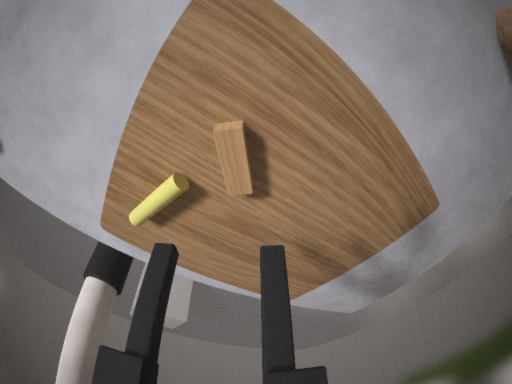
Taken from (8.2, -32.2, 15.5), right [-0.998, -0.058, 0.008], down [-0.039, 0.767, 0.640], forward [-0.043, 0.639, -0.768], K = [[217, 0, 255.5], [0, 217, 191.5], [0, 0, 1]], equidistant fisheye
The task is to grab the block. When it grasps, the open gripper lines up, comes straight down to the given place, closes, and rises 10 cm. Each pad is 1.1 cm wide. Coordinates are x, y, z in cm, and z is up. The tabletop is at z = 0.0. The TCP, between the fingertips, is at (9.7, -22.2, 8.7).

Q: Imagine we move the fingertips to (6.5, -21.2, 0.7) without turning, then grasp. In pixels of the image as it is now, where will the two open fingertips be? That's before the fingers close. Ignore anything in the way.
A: (238, 180) and (293, 180)

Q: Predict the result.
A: A finger hits the block on the way in.

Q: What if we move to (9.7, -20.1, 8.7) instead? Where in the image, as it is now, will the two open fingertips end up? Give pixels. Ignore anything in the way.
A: (184, 267) and (257, 269)

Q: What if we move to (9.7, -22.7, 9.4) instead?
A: (172, 253) and (260, 255)
